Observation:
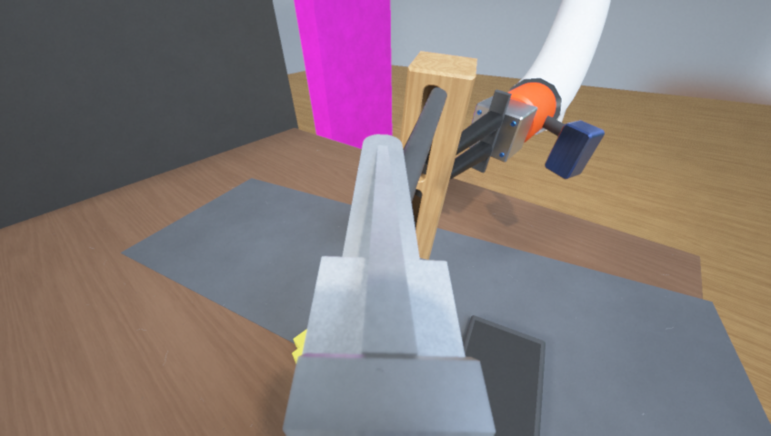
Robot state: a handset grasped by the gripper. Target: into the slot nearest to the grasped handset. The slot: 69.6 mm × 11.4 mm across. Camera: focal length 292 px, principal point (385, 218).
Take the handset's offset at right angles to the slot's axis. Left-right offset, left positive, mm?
5.0 mm
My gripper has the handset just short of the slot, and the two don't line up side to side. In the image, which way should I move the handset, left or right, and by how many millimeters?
Right, 5.0 mm
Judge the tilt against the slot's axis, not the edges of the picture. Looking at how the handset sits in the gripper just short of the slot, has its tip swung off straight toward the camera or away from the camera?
Its tip has swung 2.0° toward the camera.
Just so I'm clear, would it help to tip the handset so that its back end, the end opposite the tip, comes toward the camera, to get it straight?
Yes
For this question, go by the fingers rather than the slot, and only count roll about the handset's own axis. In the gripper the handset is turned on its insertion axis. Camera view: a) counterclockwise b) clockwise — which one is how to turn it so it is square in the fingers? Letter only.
a
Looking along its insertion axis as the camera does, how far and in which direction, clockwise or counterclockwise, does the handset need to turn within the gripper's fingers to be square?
It needs to turn 17.6° counterclockwise in the fingers.
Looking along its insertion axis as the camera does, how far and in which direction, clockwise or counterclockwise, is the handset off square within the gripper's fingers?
It's 17.6° clockwise off square in the fingers.
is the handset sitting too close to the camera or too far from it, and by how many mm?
too close to the camera, 9.4 mm
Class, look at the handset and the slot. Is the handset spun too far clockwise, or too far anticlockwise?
clockwise
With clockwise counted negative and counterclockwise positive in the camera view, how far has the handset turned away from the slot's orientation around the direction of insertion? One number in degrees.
-17.6°
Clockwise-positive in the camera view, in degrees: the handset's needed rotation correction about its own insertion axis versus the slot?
-17.6°
